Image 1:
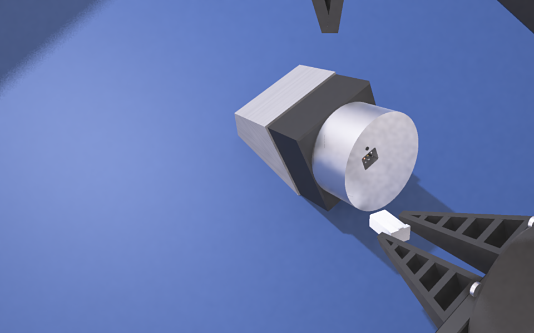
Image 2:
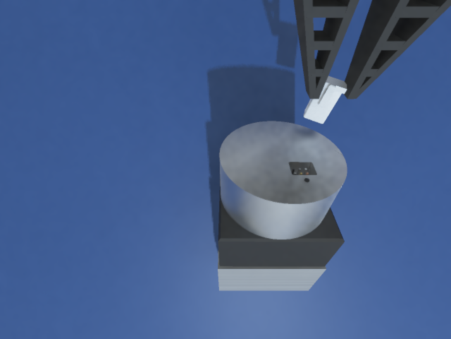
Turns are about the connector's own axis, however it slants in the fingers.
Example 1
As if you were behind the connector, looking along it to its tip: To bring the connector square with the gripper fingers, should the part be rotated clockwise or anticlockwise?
anticlockwise
